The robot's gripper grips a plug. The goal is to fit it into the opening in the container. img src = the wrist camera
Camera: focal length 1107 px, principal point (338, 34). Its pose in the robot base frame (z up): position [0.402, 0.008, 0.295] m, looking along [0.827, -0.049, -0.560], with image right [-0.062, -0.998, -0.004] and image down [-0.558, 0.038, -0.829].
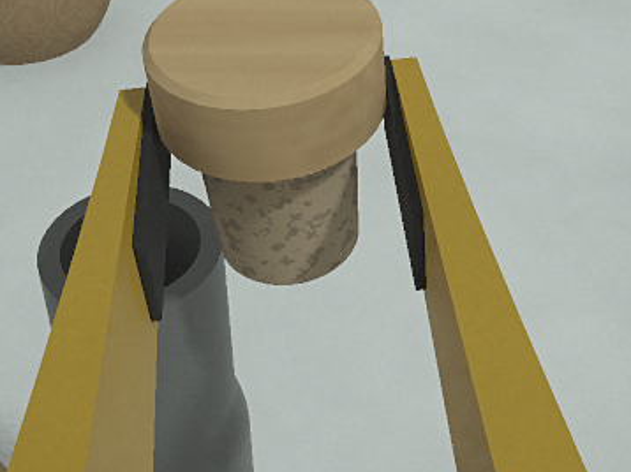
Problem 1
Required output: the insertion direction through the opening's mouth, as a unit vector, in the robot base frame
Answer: [0.00, 0.00, -1.00]
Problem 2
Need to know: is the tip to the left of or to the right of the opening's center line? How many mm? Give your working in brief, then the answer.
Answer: Tip at (289, 232), opening at (130, 245)
Gap along the axis ≈ 14.2 mm
Pushed straight in, it lands at (292, 303)
Its miss has a component of 155.0 px to the right
Scale that way ≈ 6.69 px/mm
Offset = 155.0 / 6.69 = 23.2 mm
=> Right, 23.2 mm
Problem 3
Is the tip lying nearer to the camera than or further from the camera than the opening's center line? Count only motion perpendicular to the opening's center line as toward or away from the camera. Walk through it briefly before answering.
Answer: Tip at (289, 232), opening at (130, 245)
Gap along the axis ≈ 14.2 mm
Pushed straight in, it lands at (292, 303)
Its miss has a component of 77.8 px nearer to the camera
Scale that way ≈ 4.84 px/mm
Offset = 77.8 / 4.84 = 16.1 mm
=> Nearer
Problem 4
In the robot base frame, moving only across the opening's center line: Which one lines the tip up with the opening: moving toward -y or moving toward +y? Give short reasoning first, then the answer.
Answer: Move to the right ≈ -23.2 mm, along [0.11, -0.99, 0.00]
Move further from the camera ≈ 16.1 mm, along [0.99, 0.11, 0.00]
y: -23.2 × -0.99 + 16.1 × 0.11 = 24.7 mm
=> +y
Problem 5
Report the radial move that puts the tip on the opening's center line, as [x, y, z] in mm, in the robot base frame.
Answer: [13.5, 24.7, 0.0]
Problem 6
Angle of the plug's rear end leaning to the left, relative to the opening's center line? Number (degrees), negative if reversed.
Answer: 4
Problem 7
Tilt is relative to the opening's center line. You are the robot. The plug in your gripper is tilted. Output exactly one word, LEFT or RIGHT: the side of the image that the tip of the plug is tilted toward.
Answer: RIGHT
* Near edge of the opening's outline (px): (131, 297)
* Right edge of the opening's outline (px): (200, 236)
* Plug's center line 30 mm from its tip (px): (265, 59)
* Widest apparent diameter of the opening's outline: 143 px
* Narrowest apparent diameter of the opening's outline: 97 px
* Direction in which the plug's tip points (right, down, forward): [0.07, 0.82, 0.57]
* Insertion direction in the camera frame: [0.00, 0.83, 0.56]
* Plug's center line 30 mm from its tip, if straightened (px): (282, 56)
